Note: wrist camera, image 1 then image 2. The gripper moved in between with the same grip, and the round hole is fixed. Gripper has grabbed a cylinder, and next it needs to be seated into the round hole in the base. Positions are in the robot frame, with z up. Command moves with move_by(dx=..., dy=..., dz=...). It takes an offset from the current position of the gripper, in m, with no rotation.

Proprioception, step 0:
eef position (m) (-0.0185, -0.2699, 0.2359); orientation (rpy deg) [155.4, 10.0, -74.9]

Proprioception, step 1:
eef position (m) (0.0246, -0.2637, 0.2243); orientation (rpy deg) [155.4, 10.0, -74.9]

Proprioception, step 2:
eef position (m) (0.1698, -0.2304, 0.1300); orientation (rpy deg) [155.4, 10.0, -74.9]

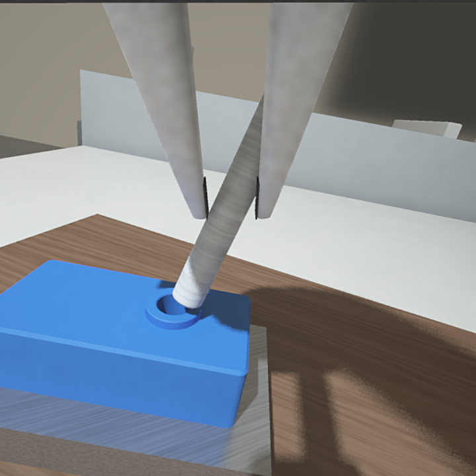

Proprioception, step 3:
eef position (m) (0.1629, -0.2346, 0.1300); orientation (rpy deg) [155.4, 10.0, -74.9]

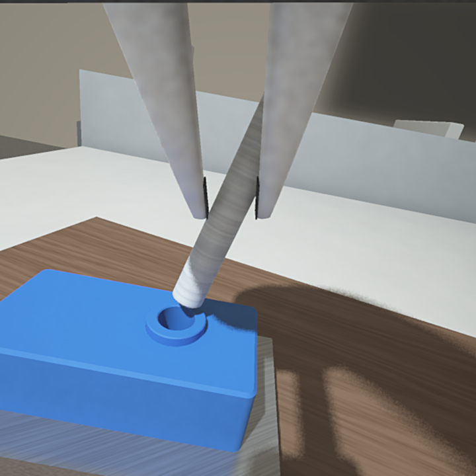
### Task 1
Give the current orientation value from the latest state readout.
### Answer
[155.4, 10.0, -74.9]
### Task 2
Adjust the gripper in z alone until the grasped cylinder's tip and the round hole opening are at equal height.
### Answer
move_by(dx=0.0000, dy=0.0000, dz=-0.0045)
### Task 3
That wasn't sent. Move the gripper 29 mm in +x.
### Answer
move_by(dx=0.0290, dy=0.0000, dz=0.0000)
